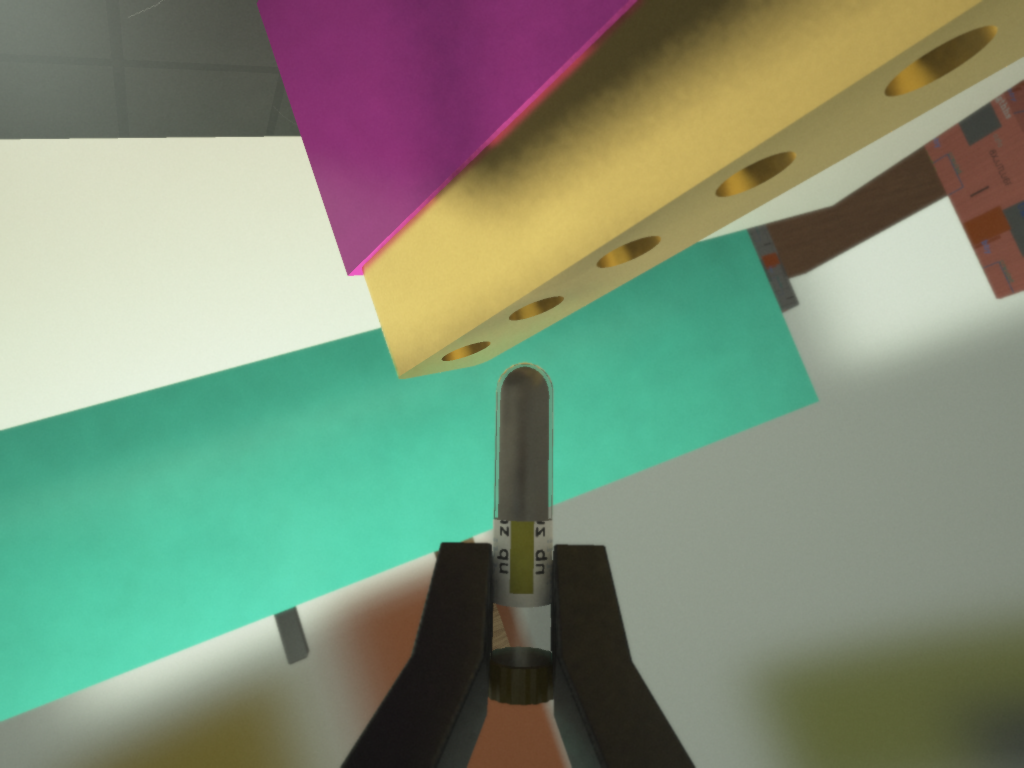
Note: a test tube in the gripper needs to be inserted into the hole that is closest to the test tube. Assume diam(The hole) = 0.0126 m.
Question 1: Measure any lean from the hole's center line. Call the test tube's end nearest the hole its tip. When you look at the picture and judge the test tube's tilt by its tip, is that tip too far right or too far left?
The tip is too far right.
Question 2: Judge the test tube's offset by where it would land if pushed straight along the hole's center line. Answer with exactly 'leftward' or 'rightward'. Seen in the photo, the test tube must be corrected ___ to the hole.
rightward
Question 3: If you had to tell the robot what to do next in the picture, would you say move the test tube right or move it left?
I'd say move it right.
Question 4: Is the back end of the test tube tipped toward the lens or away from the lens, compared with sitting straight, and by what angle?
Toward the lens, 3°
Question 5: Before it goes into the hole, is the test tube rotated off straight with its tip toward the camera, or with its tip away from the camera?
It's rotated with its tip away from the camera.
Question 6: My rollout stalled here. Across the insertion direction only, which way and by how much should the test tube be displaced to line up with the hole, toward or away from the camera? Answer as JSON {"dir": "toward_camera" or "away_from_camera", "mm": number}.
{"dir": "away_from_camera", "mm": 4}
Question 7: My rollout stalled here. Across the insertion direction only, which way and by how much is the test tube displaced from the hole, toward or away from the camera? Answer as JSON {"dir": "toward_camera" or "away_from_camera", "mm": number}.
{"dir": "toward_camera", "mm": 4}
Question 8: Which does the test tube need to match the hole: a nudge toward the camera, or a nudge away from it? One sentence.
It needs a nudge away from the camera.
